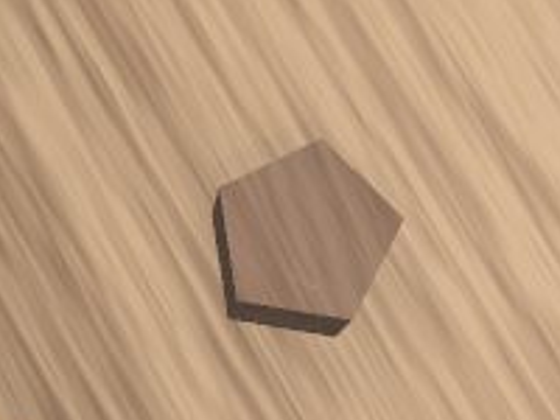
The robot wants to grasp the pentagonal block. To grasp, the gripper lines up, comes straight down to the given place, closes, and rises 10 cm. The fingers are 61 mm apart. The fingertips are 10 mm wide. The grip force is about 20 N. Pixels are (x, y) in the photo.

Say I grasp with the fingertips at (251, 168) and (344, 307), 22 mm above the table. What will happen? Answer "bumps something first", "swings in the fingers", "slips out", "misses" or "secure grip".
bumps something first
